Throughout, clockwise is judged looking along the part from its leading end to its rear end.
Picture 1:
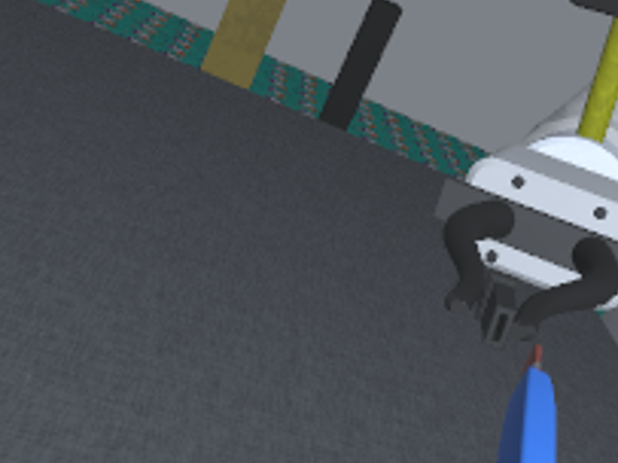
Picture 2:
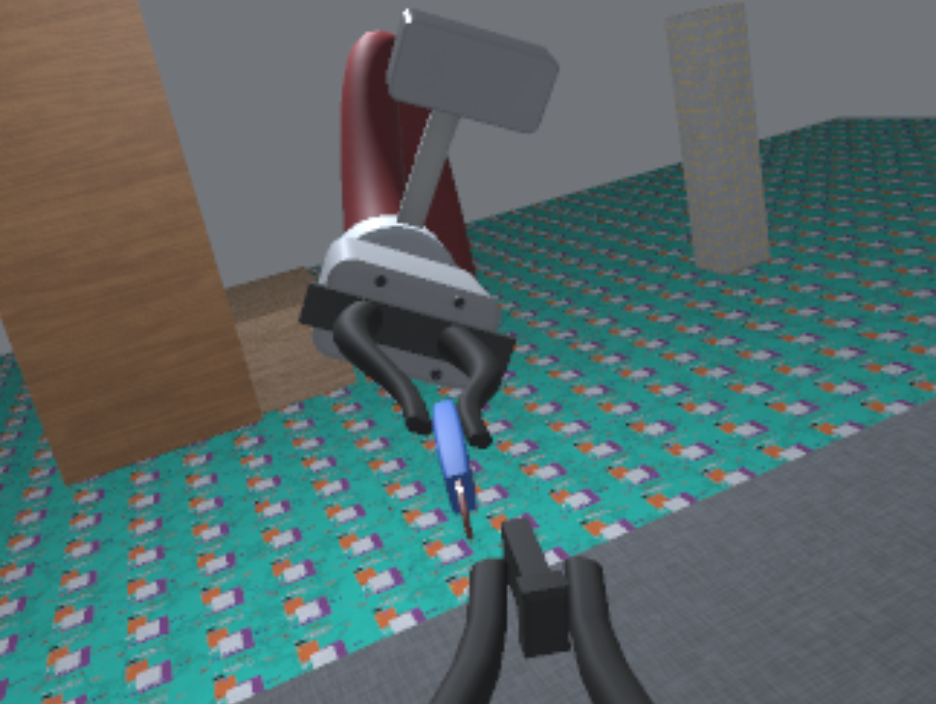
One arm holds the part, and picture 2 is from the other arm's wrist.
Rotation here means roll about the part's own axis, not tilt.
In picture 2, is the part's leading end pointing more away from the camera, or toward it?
Toward
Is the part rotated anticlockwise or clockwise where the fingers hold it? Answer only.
Anticlockwise
